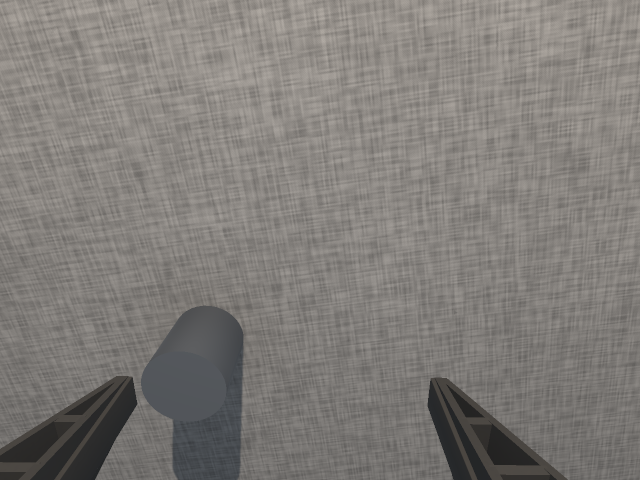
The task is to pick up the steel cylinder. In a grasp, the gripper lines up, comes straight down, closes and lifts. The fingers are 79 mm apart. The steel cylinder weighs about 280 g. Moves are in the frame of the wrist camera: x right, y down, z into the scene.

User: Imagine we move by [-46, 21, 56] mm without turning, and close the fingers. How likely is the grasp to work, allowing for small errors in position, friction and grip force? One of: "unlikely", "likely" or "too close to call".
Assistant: too close to call

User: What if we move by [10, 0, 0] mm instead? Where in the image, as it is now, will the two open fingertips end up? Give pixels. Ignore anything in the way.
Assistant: [172, 388] and [465, 390]

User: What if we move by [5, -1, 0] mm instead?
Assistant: [155, 386] and [448, 387]

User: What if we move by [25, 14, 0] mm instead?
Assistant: [229, 443] and [522, 445]

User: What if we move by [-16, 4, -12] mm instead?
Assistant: [43, 425] and [373, 427]
